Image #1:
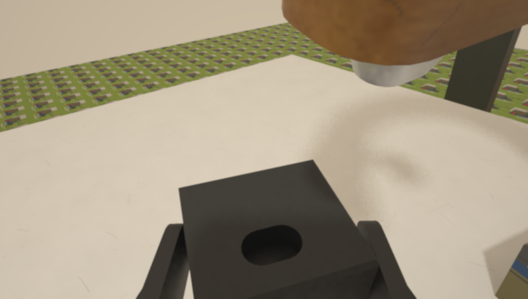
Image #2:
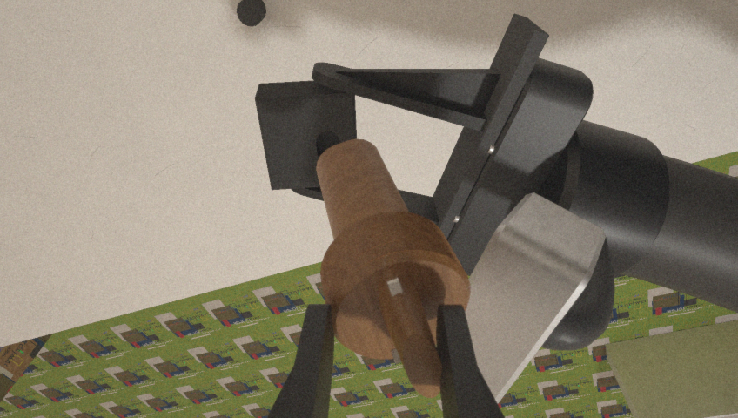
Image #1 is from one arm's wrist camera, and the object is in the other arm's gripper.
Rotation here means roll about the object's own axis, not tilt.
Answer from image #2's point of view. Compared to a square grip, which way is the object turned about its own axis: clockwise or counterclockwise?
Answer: counterclockwise
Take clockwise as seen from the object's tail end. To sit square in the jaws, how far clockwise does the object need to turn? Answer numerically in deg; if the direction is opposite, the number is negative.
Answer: 14
